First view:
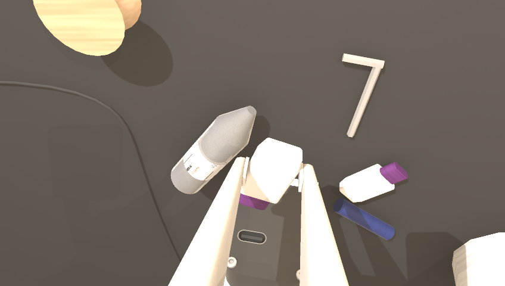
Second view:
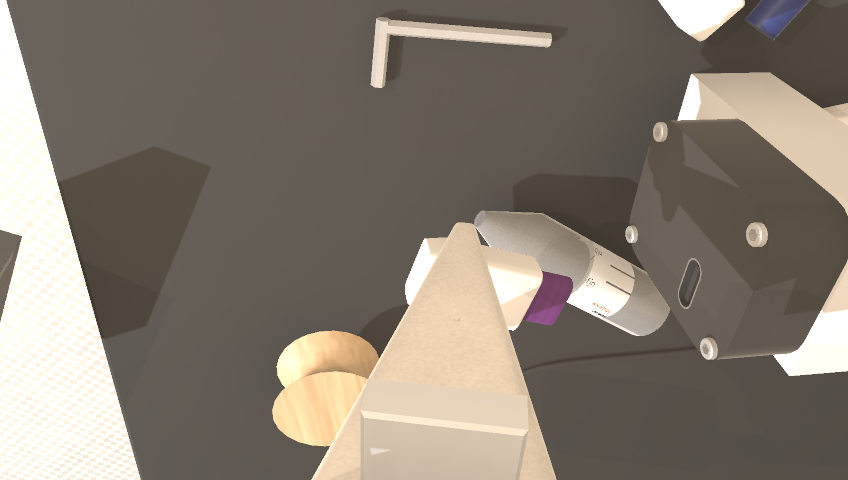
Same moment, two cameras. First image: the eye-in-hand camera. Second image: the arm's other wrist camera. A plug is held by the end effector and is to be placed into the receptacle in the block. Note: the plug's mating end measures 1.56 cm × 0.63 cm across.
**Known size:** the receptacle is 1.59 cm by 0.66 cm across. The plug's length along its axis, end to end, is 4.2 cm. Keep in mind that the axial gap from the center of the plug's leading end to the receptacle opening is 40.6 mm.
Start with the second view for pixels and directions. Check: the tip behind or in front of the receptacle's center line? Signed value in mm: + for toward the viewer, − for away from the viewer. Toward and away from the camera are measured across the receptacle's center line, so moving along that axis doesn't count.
4
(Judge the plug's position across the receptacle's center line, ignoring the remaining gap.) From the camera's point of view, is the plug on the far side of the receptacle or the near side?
The near side
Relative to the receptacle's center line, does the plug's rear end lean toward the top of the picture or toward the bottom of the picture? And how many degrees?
14° up
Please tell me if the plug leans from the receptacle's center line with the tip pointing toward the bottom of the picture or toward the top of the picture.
Down
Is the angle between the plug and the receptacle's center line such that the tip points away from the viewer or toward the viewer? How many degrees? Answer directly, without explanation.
12° away
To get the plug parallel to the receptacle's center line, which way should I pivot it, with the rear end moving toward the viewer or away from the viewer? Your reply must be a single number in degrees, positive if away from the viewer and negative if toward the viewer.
12
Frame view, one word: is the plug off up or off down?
down
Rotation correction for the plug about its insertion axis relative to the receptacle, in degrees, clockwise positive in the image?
+4
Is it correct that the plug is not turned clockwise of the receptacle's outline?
Yes
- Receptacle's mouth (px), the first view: (251, 236)
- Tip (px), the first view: (251, 202)
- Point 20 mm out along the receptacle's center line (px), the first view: (252, 217)
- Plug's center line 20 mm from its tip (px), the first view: (265, 179)
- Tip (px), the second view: (559, 301)
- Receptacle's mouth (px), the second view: (689, 283)
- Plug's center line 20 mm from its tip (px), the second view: (494, 287)
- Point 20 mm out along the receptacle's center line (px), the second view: (623, 288)
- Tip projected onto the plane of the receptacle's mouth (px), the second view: (697, 292)
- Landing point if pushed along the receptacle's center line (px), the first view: (251, 243)
